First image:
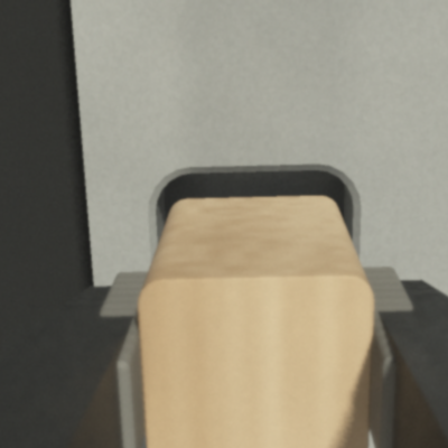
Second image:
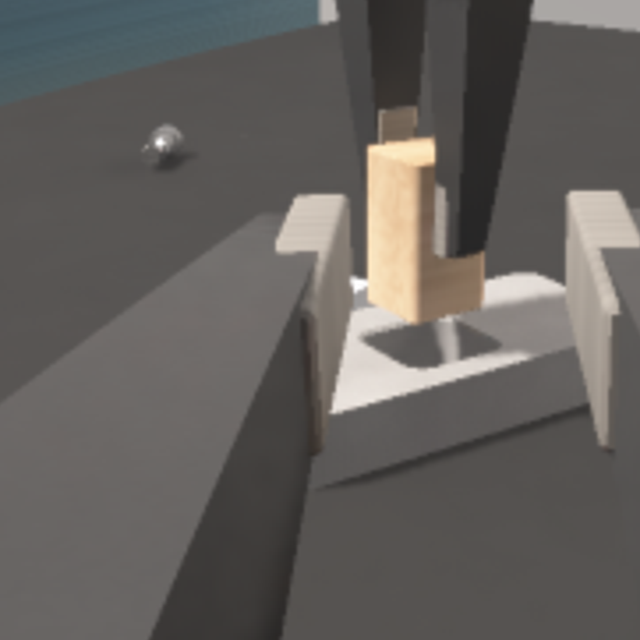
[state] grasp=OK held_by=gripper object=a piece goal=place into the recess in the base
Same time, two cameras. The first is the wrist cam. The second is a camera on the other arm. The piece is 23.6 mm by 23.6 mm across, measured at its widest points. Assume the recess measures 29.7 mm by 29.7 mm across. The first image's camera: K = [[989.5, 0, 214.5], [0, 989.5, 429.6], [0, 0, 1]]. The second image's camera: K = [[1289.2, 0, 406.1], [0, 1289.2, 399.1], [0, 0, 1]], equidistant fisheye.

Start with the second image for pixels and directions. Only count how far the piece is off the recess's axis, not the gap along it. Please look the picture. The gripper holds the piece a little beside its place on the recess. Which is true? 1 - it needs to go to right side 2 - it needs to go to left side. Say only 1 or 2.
1

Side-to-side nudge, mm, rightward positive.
1.3 mm

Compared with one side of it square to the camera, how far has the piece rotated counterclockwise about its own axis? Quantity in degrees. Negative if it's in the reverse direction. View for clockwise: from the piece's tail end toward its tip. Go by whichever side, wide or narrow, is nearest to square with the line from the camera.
+36

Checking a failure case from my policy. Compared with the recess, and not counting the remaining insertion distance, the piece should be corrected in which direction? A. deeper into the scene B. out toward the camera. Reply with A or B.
A

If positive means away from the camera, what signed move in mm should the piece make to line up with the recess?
+1.0 mm

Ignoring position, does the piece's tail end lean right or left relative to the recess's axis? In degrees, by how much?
0°

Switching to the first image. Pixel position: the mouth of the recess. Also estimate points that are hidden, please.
(254, 271)

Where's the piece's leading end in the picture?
(254, 280)

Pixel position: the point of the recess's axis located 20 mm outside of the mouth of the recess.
(255, 310)

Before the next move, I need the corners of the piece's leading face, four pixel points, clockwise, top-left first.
(167, 199), (339, 195), (336, 357), (175, 360)

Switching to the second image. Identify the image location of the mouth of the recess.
(429, 340)

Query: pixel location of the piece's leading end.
(425, 302)

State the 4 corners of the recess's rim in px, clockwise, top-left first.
(353, 334), (441, 313), (506, 346), (416, 370)

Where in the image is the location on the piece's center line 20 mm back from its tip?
(426, 231)

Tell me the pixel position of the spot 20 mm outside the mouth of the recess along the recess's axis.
(430, 270)

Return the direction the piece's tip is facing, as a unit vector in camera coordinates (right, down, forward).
[-0.01, 0.91, 0.42]

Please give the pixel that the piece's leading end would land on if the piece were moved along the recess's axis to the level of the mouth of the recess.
(424, 341)

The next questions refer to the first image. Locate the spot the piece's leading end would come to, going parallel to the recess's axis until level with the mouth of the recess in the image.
(254, 260)
